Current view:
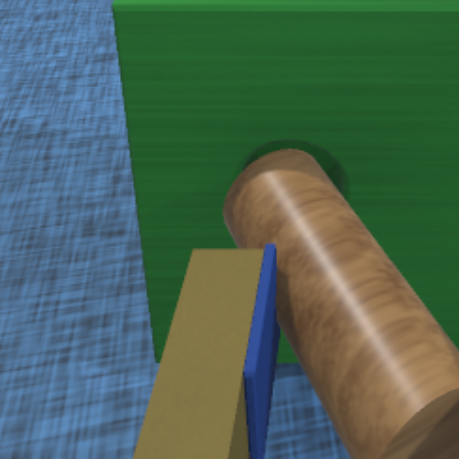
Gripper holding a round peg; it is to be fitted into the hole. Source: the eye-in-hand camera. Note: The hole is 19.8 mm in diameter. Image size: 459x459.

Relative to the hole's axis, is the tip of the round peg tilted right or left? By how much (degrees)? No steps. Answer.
Left, 30 degrees

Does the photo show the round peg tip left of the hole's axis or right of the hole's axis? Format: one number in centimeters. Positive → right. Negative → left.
-0.30

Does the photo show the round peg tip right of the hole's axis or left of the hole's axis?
Left

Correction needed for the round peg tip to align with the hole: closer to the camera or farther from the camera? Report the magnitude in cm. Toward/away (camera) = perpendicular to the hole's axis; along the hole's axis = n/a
Farther, 0.40 cm

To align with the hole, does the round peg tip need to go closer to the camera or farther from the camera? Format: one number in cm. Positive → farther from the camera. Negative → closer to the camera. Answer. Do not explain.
+0.40
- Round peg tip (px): (273, 195)
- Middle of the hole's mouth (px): (291, 188)
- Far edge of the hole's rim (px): (284, 229)
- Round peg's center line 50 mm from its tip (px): (431, 441)
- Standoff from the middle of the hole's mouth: 0.71 cm
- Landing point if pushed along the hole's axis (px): (278, 169)
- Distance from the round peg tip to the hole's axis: 0.50 cm
